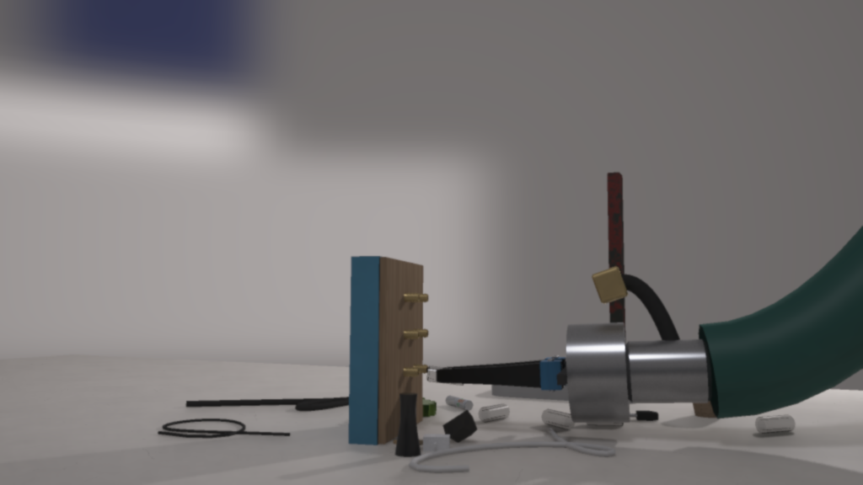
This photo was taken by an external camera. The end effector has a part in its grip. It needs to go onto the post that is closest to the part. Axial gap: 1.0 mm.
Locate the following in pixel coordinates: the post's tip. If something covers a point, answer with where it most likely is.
[427, 369]
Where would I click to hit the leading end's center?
[428, 373]
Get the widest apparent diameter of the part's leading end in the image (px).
16 px
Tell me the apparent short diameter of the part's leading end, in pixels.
2 px
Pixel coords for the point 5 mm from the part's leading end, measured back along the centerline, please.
[433, 374]
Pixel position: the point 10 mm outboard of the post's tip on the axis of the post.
[438, 369]
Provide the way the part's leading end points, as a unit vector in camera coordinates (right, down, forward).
[-0.98, -0.09, 0.17]
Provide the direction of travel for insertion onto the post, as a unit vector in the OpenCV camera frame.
[-0.97, 0.02, 0.24]
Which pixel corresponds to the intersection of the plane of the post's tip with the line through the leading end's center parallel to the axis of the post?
[427, 373]
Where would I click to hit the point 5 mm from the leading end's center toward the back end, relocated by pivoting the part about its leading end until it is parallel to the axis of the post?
[433, 373]
